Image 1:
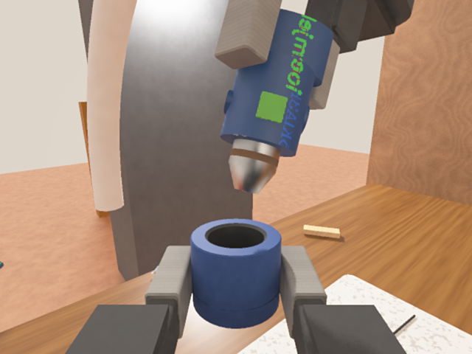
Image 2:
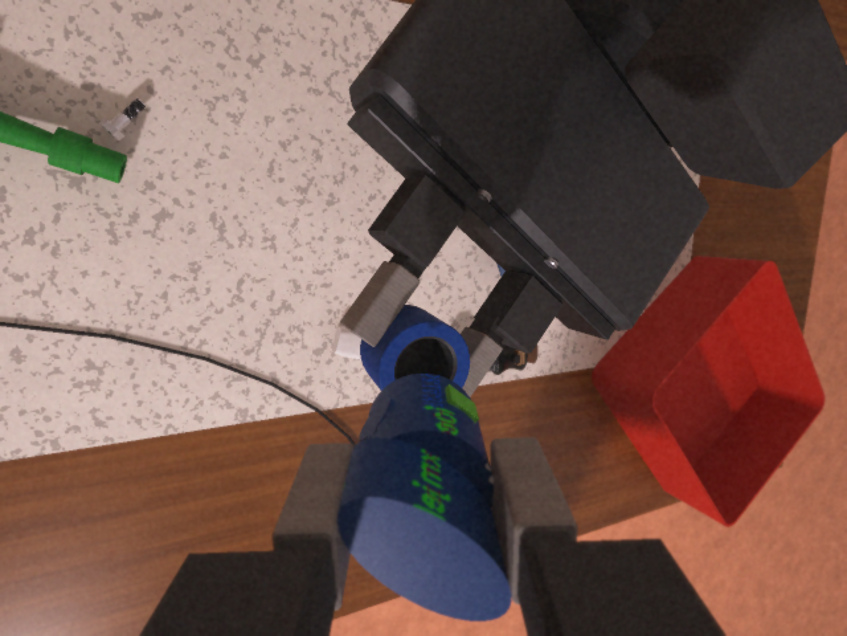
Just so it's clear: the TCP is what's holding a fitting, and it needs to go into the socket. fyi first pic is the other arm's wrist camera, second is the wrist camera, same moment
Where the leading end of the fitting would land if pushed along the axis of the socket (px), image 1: (245, 227)
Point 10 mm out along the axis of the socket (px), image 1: (235, 205)
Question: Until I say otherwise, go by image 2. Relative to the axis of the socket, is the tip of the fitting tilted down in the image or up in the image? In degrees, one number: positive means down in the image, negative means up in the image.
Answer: -1.3
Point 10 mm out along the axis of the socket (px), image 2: (439, 380)
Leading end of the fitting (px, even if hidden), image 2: (421, 396)
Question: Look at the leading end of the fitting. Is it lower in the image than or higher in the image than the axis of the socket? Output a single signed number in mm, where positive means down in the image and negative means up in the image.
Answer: +3
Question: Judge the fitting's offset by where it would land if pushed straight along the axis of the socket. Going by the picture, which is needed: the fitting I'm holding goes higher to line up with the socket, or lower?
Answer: higher
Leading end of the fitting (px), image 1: (245, 191)
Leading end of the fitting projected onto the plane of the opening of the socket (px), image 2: (406, 379)
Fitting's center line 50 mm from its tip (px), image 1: (280, 55)
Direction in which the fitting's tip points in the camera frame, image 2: [-0.02, -0.28, 0.96]
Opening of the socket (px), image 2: (426, 368)
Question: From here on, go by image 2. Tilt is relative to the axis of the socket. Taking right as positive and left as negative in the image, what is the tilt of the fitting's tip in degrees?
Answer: 20.2°
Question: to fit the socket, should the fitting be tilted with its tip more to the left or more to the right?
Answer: left
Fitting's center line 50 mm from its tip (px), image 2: (425, 514)
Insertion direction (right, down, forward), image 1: [0.00, 0.98, 0.20]
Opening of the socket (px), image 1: (235, 234)
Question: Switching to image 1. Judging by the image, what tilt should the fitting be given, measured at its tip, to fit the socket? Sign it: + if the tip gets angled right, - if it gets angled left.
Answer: 14.2°
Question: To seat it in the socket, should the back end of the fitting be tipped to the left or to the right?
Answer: left
